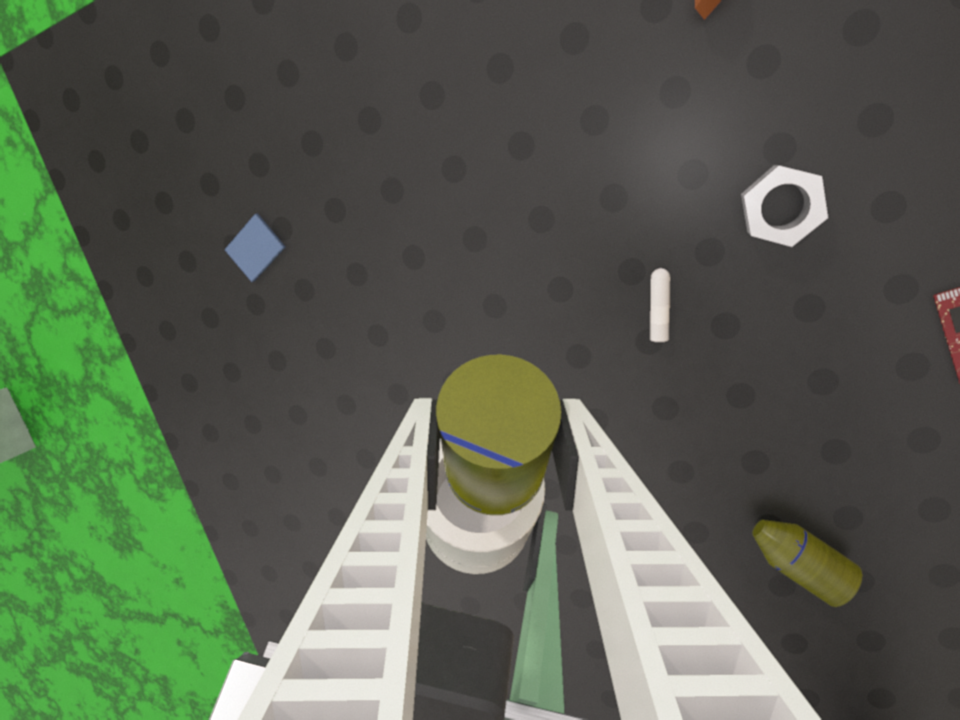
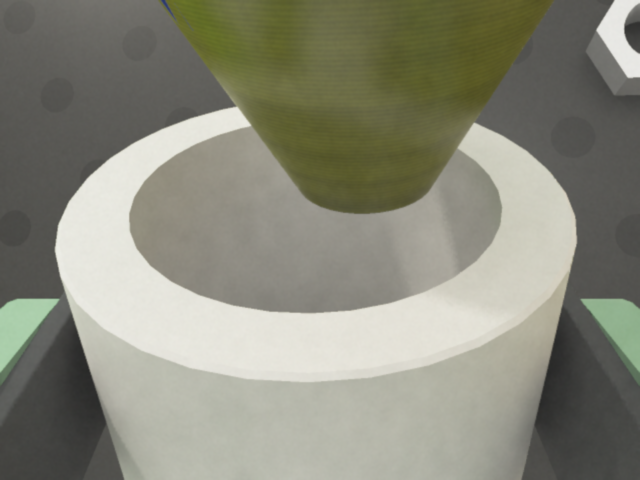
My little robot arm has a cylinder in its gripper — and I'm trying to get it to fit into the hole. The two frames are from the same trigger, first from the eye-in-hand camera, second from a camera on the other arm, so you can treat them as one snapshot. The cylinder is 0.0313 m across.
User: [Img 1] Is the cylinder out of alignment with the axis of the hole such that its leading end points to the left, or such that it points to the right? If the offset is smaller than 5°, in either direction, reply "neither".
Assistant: neither
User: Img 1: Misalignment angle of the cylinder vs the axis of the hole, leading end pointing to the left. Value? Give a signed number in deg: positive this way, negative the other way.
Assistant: -2
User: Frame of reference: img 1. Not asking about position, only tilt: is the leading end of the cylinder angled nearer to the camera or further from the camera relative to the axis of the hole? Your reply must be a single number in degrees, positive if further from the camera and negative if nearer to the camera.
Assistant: -1
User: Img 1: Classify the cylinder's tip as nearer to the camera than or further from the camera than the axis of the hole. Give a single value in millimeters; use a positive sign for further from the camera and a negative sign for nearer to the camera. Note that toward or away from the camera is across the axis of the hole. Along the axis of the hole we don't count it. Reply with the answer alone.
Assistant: 1
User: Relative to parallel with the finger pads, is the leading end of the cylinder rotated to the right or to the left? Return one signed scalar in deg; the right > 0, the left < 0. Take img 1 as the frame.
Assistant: 2
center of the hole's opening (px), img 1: [480, 485]
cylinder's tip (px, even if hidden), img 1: [494, 484]
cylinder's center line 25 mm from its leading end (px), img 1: [495, 459]
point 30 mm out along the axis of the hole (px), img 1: [483, 457]
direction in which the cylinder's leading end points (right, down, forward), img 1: [0.00, 0.48, 0.88]
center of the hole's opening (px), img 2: [314, 193]
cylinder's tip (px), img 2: [365, 178]
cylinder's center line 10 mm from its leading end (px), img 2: [362, 69]
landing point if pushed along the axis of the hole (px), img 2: [365, 185]
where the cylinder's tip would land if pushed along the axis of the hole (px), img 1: [493, 484]
